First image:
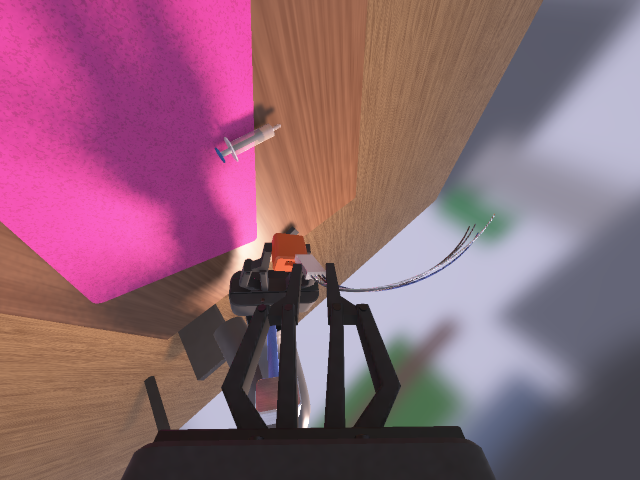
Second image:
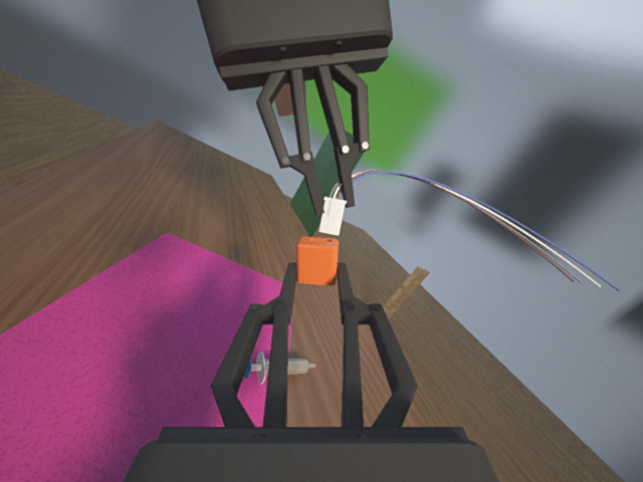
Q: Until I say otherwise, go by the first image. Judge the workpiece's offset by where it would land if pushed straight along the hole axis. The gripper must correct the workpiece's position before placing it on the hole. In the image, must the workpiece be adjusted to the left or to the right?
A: To the left
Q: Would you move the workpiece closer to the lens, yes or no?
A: No
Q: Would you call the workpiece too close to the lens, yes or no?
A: Yes
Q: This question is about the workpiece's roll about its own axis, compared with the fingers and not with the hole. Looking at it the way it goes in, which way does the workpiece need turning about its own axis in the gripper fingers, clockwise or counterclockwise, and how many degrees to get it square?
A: 15° counterclockwise
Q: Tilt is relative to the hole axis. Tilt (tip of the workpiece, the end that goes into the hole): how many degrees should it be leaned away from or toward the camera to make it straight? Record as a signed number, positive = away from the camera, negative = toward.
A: -14°
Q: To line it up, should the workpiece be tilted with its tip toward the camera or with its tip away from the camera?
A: Tilt it 14° with its tip toward the camera.
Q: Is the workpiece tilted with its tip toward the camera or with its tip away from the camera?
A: It's tilted 14° with its tip away from the camera.
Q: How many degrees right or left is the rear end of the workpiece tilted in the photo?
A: 14° right.
